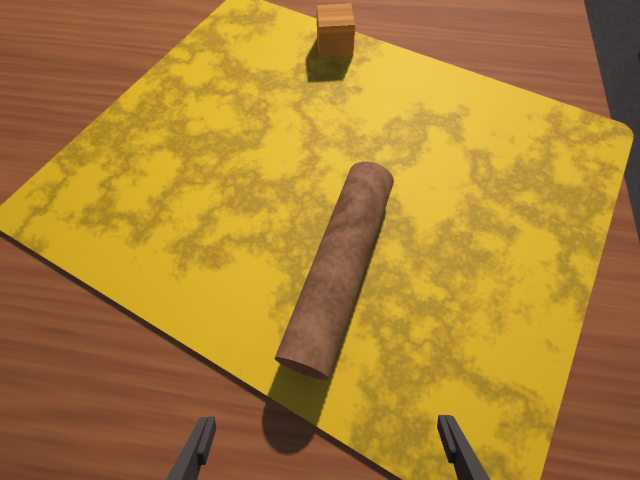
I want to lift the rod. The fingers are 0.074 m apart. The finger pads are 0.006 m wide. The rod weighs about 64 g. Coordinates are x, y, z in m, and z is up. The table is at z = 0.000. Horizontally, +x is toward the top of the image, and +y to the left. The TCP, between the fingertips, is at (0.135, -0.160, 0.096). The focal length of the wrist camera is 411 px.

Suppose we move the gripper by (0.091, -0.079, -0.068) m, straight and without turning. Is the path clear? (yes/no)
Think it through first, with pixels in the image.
Path of the gripper's tip: (326, 421) to (460, 260)
Height above the table: 0.096 m to 0.029 m
Nothing is in the way.
Answer: yes

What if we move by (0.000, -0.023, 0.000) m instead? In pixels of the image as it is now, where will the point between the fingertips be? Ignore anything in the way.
(395, 421)

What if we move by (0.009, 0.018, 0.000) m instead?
(273, 392)

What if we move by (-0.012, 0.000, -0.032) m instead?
(326, 461)

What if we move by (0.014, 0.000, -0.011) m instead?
(326, 382)

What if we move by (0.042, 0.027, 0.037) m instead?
(237, 260)

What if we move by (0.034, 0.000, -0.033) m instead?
(325, 343)

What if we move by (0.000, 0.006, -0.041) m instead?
(311, 429)
